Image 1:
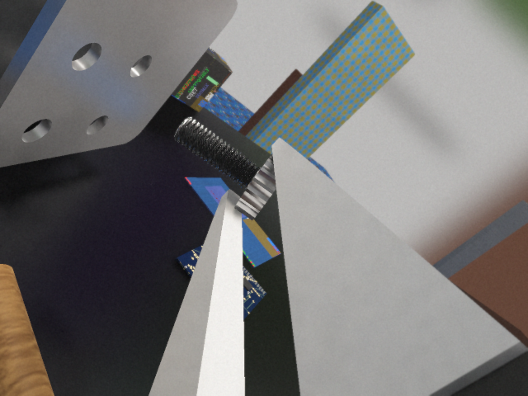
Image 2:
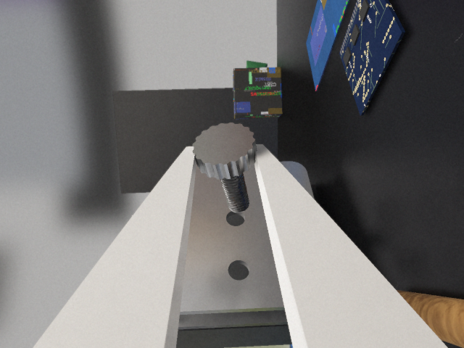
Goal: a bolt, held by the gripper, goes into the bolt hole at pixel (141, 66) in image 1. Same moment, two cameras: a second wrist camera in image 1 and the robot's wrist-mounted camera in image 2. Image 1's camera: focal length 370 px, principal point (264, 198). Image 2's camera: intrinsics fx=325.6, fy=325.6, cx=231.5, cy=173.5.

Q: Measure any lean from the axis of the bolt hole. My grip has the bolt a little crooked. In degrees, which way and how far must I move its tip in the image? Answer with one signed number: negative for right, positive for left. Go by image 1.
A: -10°
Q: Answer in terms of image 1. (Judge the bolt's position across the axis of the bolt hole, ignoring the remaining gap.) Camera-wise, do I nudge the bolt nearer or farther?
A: farther
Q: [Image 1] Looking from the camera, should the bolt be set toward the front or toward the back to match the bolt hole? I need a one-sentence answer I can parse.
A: It should be set toward the back.
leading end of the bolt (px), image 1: (182, 128)
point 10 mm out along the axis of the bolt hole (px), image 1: (157, 82)
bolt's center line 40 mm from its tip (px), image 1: (261, 184)
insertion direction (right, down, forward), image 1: [-0.70, -0.71, -0.03]
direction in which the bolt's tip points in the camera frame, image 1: [-0.81, -0.58, -0.01]
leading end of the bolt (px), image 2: (239, 204)
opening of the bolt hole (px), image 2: (235, 218)
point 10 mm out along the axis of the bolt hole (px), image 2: (235, 209)
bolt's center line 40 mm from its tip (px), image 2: (225, 151)
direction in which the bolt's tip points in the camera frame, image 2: [0.17, 0.68, 0.71]
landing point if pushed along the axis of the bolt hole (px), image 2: (238, 239)
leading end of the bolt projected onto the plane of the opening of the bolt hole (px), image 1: (119, 64)
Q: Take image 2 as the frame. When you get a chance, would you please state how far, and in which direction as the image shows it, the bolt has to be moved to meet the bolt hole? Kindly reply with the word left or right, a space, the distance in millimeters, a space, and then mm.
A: left 1.9 mm
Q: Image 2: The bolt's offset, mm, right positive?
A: 1.9 mm
